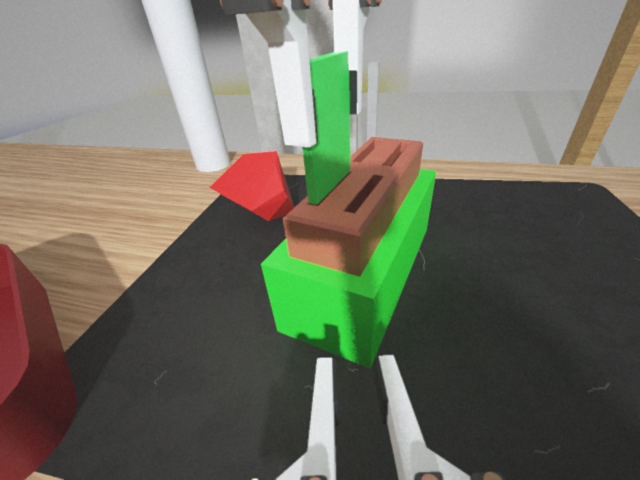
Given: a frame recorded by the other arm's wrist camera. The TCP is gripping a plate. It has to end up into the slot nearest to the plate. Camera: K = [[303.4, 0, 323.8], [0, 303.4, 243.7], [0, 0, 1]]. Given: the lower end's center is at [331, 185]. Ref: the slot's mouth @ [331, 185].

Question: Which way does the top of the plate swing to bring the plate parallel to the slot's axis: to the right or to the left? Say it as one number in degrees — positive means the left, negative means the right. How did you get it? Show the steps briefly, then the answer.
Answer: Lower end at [331, 185]
50 mm back along its center line: [324, 78]
If it were straight, that would be at [325, 78]
The difference has a component of 0.7 px to the left
At about 2.35 px/mm, that's 0.7 / 2.35 = 0.3 mm
Its top leans asin(0.3 / 50) = 0° that way
Final answer: 0
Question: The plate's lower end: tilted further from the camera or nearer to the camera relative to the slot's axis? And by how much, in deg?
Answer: 0 degrees
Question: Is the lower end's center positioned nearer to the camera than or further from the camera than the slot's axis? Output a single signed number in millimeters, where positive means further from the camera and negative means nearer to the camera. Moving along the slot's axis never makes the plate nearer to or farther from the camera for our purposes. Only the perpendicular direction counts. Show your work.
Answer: Lower end at [331, 185], slot at [331, 185]
Gap along the axis ≈ 0.2 mm
Pushed straight in, it lands at [331, 186]
Its miss has a component of 0.3 px nearer to the camera
Scale that way ≈ 0.85 px/mm
Offset = 0.3 / 0.85 = 0.4 mm
Final answer: -0.4
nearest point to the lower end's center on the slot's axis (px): [331, 185]
